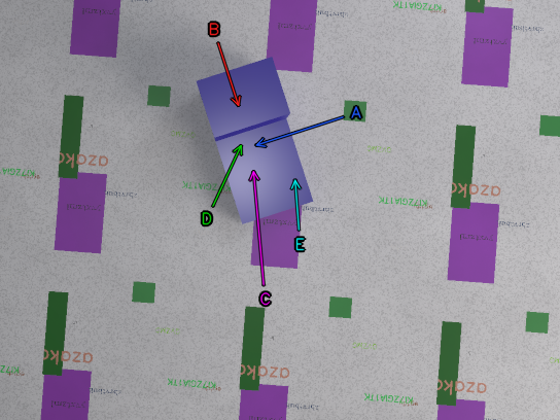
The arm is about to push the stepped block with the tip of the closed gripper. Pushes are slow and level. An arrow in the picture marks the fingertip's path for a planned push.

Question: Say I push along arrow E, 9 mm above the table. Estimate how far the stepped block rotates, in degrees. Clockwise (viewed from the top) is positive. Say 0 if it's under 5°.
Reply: -9
